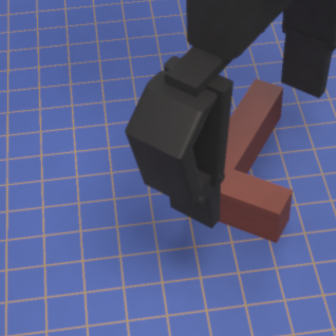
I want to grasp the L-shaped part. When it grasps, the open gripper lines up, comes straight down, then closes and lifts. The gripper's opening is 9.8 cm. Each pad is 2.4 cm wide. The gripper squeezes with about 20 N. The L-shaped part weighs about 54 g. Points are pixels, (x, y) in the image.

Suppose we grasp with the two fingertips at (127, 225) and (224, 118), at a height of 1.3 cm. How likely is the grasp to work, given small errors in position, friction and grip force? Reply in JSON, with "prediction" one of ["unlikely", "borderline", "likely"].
{"prediction": "unlikely"}
